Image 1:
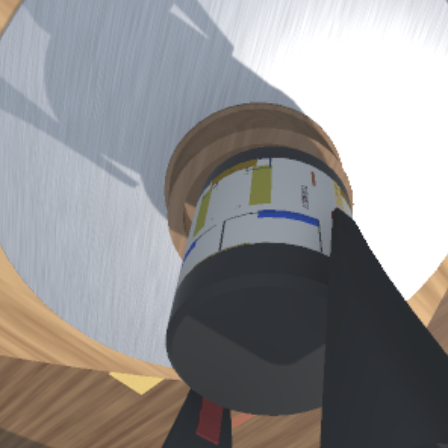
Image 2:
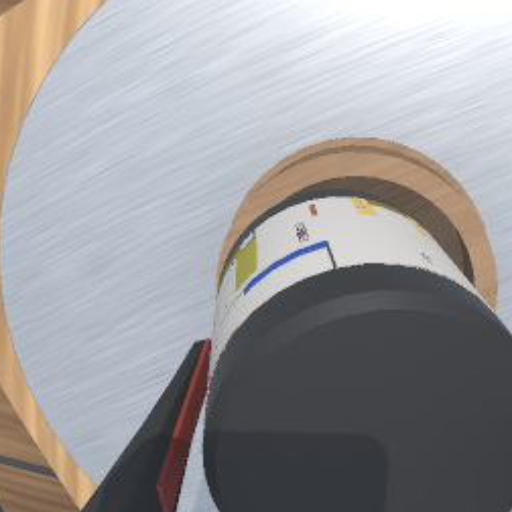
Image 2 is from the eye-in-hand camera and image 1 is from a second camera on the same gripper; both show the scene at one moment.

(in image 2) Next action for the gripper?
Swing the held part's back end 9.2° left and 3.8° towards the camera, pivoting on its leading end. Move the held part 5.5 mm right. Then guide it straight in.
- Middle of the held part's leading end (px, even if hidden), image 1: (273, 212)
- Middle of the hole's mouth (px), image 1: (262, 217)
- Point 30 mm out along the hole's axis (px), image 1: (274, 264)
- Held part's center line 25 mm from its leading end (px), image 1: (272, 257)
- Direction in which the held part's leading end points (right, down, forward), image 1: [0.01, -0.60, 0.80]
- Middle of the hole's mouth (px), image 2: (356, 294)
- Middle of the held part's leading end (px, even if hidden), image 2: (332, 298)
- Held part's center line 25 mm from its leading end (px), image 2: (346, 344)
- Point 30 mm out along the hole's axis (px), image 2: (354, 337)
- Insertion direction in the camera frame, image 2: [0.02, -0.40, 0.92]
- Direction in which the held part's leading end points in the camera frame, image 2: [-0.14, -0.47, 0.87]
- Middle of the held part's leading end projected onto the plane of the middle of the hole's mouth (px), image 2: (333, 293)
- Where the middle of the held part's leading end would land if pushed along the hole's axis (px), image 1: (272, 206)
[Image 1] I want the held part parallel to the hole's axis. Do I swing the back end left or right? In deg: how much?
9.8° right
